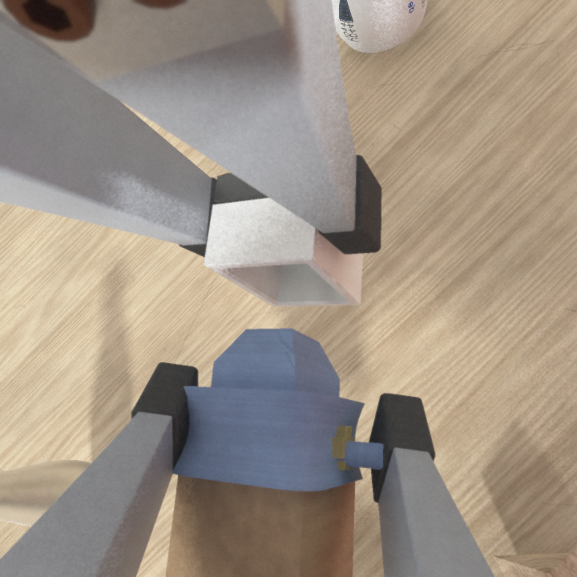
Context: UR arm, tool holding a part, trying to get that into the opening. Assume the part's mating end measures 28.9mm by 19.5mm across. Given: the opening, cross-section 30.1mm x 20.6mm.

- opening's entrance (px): x=288, y=287
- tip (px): x=284, y=335
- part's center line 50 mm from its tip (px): x=267, y=567
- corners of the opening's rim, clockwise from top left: x=221, y=269, x=304, y=264, x=346, y=303, x=277, y=304
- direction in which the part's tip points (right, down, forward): [0.07, -0.96, 0.27]
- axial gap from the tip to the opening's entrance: 11.9 mm
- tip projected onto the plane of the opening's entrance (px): x=288, y=288

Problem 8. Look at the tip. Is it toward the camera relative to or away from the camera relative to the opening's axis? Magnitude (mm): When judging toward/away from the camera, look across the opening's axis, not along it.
away, 1.0 mm

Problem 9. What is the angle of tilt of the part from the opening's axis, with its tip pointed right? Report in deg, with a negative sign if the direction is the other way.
-1

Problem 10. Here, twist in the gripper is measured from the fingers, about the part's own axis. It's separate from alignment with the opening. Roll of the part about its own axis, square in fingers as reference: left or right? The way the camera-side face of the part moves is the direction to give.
left

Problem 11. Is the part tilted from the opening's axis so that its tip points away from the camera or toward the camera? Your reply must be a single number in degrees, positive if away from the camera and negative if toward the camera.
-1
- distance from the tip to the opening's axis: 1.0 mm
